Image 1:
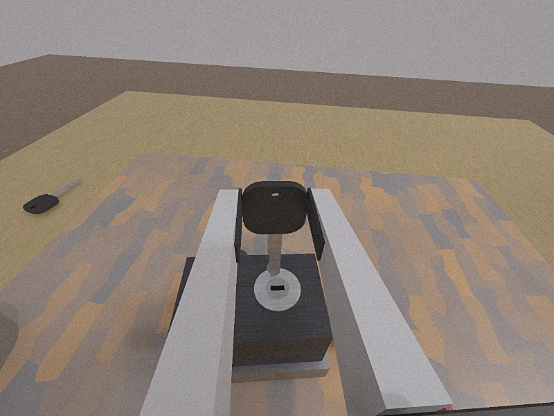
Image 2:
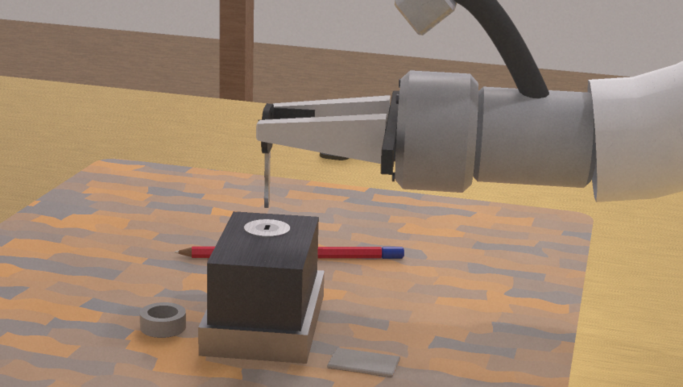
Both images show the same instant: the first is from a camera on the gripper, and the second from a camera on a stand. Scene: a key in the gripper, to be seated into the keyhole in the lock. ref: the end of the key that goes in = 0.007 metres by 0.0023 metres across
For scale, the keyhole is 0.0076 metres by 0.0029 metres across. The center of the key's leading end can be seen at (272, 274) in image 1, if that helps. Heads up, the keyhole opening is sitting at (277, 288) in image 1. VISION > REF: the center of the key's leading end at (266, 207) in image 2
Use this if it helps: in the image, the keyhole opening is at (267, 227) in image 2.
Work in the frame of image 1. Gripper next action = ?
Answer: Shift the key 3.1 mm right. Then guide it straight in.
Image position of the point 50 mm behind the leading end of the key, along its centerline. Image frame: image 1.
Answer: (275, 199)
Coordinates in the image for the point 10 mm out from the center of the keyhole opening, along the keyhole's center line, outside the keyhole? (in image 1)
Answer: (278, 277)
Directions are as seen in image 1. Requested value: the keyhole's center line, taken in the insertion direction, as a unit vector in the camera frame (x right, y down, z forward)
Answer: [-0.03, 0.74, 0.67]
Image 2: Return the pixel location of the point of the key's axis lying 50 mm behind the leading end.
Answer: (267, 119)
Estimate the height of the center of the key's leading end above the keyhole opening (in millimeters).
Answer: 13.1 mm
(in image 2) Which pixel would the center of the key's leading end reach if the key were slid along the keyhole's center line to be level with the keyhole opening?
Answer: (266, 229)
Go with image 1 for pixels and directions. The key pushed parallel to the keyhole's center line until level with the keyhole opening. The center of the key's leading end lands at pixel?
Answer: (271, 288)
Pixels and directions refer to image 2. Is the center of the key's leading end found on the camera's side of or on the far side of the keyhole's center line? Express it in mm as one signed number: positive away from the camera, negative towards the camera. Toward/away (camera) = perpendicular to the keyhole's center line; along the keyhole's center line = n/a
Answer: -3.0
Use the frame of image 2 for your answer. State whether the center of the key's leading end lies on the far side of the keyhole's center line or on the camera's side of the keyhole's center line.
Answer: Camera's side
